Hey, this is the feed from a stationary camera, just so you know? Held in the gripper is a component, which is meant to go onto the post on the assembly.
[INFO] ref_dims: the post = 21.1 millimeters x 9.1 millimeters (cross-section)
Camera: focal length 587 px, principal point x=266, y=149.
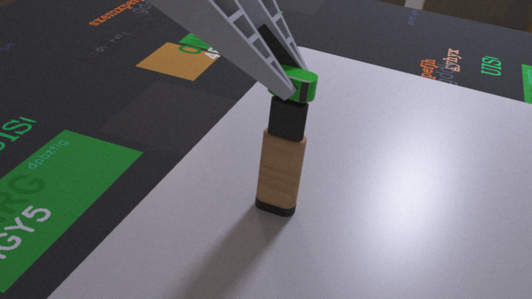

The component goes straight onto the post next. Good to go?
Yes. It's lined up and straight, so slide it straight on.

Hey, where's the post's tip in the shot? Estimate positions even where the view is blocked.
x=290, y=101

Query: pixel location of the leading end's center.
x=291, y=93

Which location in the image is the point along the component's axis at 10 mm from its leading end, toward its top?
x=293, y=77

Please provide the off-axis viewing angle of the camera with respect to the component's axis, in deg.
63

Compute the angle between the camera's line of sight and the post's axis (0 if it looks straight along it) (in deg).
62

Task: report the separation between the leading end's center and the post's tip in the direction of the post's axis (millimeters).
4.7

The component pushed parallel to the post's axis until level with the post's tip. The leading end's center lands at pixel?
x=290, y=101

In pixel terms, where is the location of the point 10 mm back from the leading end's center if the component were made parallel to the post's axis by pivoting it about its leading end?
x=293, y=77
